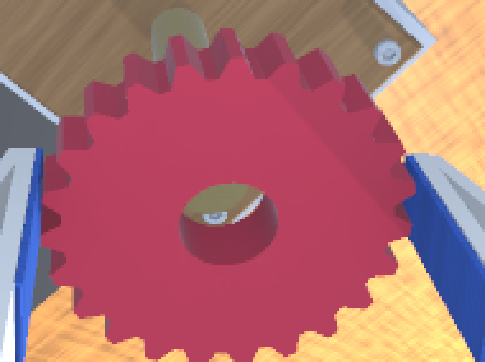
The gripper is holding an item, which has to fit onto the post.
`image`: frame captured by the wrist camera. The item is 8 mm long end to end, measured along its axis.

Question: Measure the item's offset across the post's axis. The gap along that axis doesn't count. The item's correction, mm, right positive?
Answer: -0.9 mm
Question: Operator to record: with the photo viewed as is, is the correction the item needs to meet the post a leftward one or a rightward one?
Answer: Leftward
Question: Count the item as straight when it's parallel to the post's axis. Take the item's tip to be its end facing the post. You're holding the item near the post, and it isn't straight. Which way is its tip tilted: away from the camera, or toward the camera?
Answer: toward
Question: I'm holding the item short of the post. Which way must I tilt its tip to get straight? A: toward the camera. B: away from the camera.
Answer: B
